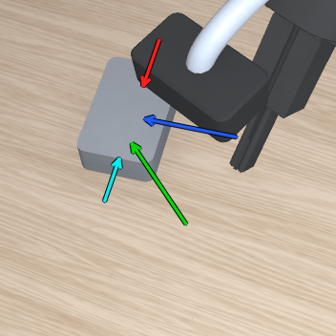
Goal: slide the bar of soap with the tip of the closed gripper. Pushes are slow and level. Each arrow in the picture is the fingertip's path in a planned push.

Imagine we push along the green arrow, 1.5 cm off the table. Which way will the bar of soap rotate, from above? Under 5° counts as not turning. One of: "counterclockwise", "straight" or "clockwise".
clockwise
